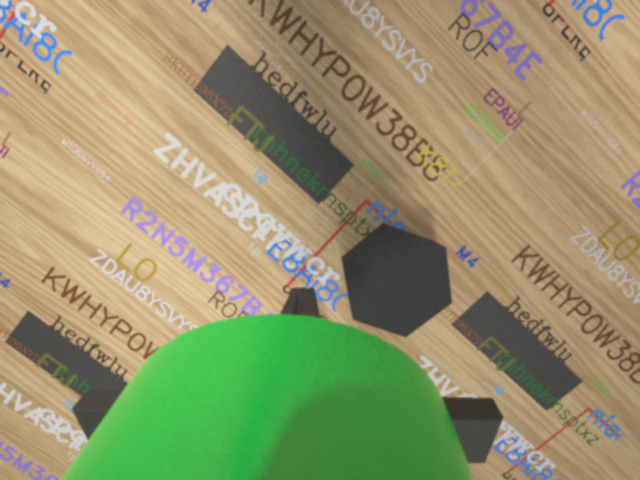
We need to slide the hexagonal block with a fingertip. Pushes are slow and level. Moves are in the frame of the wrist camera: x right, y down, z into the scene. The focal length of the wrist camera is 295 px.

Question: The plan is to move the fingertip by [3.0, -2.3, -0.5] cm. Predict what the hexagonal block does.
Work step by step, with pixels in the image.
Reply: The push goes from [303, 293] to [374, 240].
In the image, it goes mostly right.
The center of mass is at [394, 279].
The push's line passes above the center of mass.
Pushing right, above the center of mass, turns it clockwise.
Answer: It slides, and turns clockwise by about 35° (seen from above).

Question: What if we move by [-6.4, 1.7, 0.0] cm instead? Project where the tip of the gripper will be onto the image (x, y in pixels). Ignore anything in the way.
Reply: [158, 332]

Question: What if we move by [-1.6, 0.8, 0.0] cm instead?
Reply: [266, 310]

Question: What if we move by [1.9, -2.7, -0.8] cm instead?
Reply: [348, 232]
